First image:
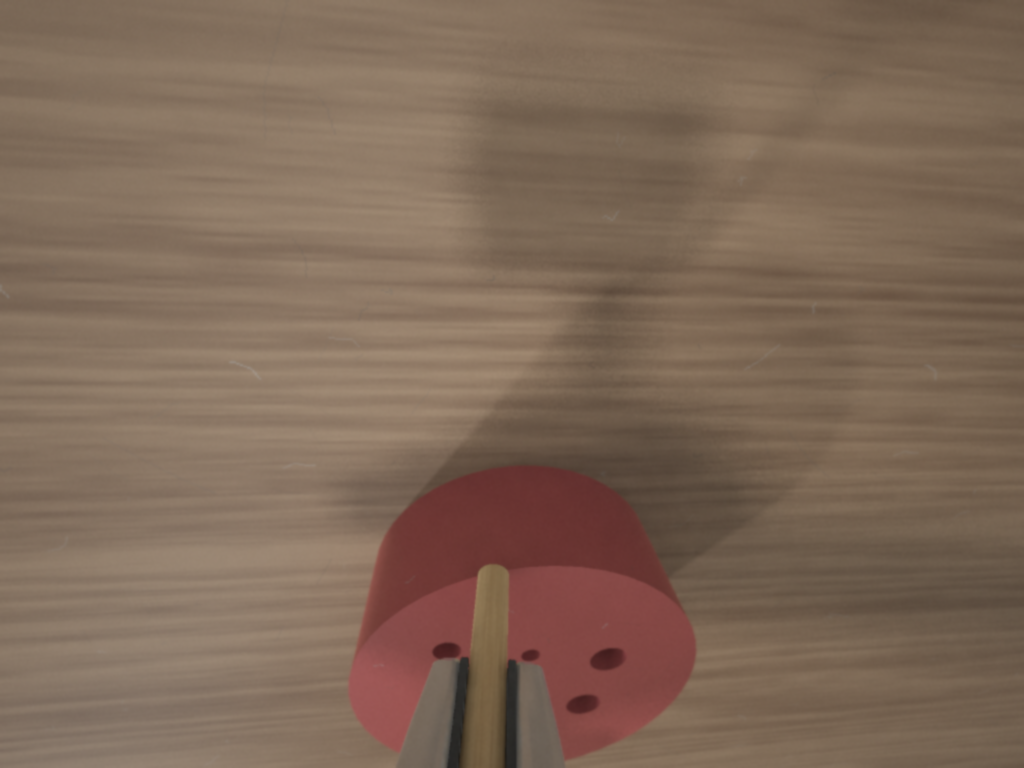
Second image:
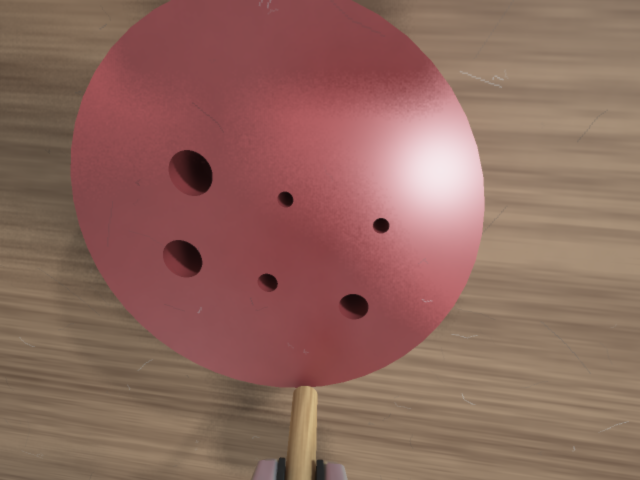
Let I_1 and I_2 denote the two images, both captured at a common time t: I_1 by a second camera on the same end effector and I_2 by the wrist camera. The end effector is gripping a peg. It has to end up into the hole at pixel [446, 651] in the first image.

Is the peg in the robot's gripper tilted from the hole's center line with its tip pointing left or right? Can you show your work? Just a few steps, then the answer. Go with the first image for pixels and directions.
Tip at (493,575)
20 mm back along its center line: (486,686)
If it were straight, that would be at (501,689)
The difference has a component of 14.7 px left
At about 6.72 px/mm, that's 14.7 / 6.72 = 2.2 mm
Its tail end leans asin(2.2 / 20) = 6° that way, so its tip points right
=> Right
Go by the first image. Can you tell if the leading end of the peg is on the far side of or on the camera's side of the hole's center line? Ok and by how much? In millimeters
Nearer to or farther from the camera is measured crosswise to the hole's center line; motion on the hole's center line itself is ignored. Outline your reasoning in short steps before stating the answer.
The first image: tip at (493,575), hole at (446,651)
The second image: tip at (305,394), hole at (353,306)
Let g be the gap along the axis, d the offset away from the first image's camera, and s the offset to the right in the first image
s ≈ 9.6 mm
In the first image it looks -12.0 mm out along the axis: 0.86 g + 0.51 d - 0.03 s = -12.0
In the second image it looks 21.5 mm out along the axis: 0.54 g - 0.84 d - 0.03 s = 21.5
Solving: g = 1.3 mm, d = -25.1 mm
=> Camera's side, 25.1 mm
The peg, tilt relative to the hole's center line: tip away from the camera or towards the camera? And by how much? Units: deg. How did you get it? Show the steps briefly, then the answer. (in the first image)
Tip at (493,575)
20 mm back along its center line: (486,686)
If it were straight, that would be at (501,689)
The difference has a component of 3.2 px towards the camera
At about 3.8 px/mm, that's 3.2 / 3.8 = 0.8 mm
Its tail end leans asin(0.8 / 20) = 2° that way, so its tip points away from the camera
=> Away, 2 degrees
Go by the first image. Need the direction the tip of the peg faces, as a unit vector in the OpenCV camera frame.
[0.01, -0.42, 0.91]
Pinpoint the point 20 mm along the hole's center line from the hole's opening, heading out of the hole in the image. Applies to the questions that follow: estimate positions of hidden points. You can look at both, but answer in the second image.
(350,375)
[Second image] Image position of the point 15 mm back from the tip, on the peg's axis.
(301,456)
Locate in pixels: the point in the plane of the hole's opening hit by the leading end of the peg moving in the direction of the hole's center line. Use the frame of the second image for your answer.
(306,390)
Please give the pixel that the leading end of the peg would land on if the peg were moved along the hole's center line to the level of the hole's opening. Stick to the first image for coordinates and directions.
(493,569)
